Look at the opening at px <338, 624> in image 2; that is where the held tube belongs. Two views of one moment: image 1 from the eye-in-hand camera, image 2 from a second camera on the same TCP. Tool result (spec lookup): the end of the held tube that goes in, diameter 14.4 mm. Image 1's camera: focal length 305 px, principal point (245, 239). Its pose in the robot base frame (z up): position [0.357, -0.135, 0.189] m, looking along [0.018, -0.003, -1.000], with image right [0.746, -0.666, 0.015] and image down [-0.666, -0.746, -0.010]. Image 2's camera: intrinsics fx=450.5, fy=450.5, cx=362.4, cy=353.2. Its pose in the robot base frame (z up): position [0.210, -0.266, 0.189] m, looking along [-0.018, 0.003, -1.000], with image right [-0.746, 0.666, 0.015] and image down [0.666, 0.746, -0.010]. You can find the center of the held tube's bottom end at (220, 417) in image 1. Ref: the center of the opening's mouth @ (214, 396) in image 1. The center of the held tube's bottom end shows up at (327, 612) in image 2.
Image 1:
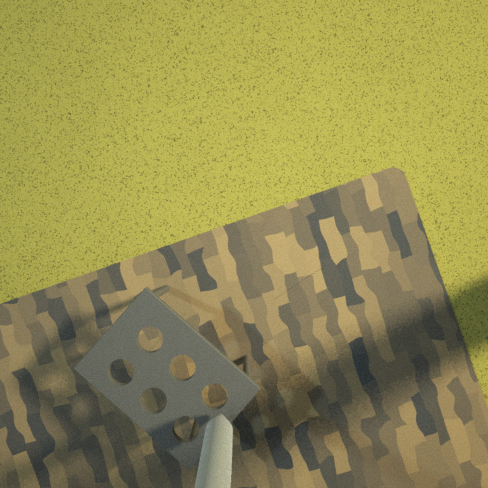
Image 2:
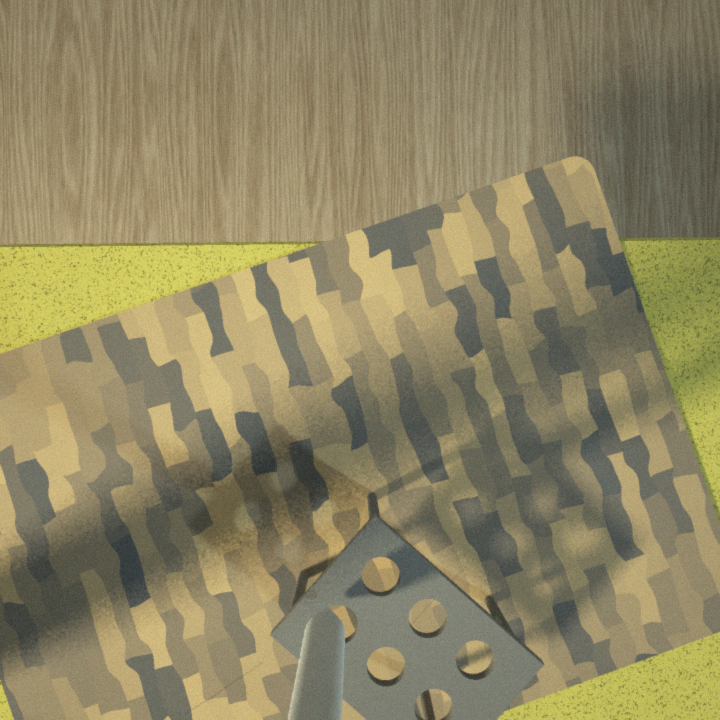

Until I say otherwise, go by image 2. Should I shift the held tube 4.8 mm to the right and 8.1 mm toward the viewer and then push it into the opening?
No. That move goes the wrong way. Move the held tube 4.8 mm to the right and 8.1 mm away from the viewer. Then slide it straight in.

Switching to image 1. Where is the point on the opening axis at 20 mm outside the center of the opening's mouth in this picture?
(211, 415)

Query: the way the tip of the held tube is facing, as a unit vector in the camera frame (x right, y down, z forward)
[-0.02, 0.01, 1.00]

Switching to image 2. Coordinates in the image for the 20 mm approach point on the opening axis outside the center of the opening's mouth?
(336, 658)

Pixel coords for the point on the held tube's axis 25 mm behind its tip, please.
(322, 655)

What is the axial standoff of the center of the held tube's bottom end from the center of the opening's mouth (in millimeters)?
6.2

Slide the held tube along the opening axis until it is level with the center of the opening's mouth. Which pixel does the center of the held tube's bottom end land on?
(328, 603)

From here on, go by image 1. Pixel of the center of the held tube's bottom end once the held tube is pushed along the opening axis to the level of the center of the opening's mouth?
(221, 411)

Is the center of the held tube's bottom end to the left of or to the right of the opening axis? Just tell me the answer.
right

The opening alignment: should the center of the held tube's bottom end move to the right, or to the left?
left
